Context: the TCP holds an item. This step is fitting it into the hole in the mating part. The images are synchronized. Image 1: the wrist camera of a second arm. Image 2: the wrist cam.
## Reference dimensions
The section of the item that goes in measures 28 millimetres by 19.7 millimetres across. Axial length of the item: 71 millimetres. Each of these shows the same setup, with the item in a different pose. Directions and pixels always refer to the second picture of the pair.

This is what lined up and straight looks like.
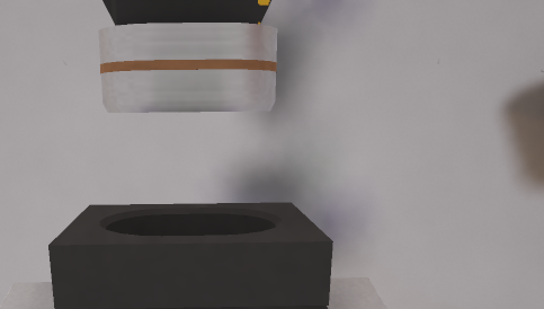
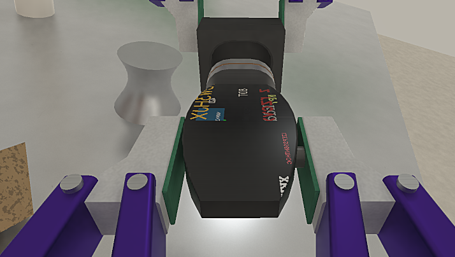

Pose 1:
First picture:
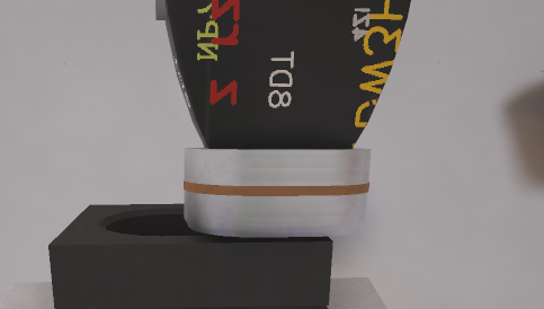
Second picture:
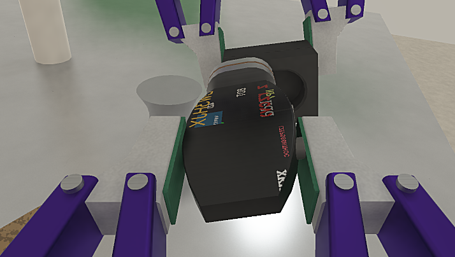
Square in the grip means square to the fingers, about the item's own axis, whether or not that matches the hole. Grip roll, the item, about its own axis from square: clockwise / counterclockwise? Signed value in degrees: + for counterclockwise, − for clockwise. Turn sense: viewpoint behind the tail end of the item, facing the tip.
11
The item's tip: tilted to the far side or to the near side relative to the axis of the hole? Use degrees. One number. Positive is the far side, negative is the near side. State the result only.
-3
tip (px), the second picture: [241, 79]
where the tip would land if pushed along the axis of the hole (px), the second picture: [241, 78]
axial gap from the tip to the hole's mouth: 0.8 mm

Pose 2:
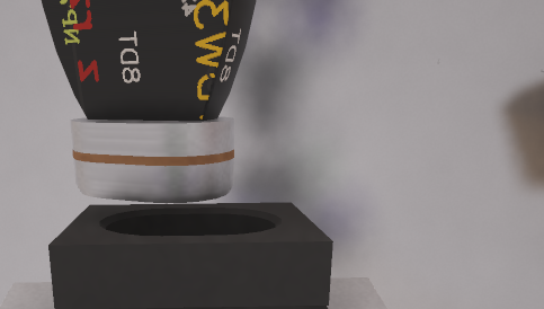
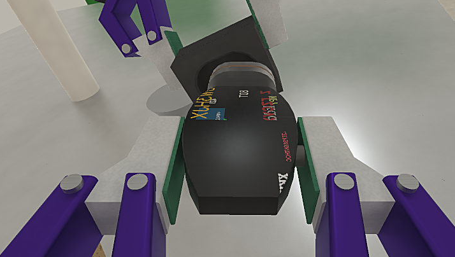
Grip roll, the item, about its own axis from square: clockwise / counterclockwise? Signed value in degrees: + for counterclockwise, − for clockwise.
0
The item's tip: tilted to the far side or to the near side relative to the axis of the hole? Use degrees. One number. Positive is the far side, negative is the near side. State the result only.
2
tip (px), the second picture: [242, 81]
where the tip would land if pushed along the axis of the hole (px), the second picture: [242, 77]
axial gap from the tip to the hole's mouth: 5.0 mm
